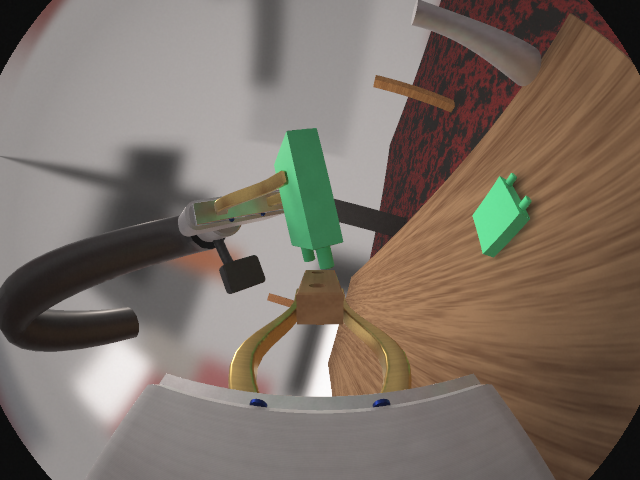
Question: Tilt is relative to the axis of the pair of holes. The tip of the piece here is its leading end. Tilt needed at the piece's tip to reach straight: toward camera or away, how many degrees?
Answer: Toward, 3°
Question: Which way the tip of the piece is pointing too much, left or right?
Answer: It points too much to the right.
